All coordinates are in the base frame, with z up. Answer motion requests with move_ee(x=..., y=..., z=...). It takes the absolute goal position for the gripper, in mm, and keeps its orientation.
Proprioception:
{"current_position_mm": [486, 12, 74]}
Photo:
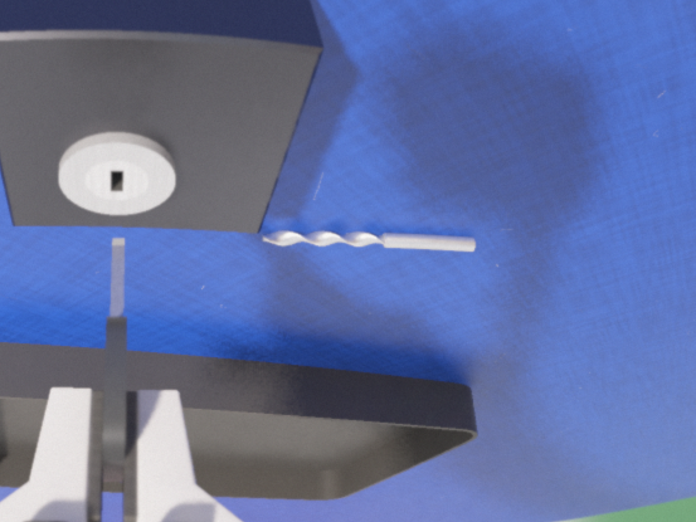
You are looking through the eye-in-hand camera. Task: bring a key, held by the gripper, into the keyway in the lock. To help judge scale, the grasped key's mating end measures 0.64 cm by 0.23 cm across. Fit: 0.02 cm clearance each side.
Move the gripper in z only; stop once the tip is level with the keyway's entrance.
move_ee(x=486, y=12, z=60)
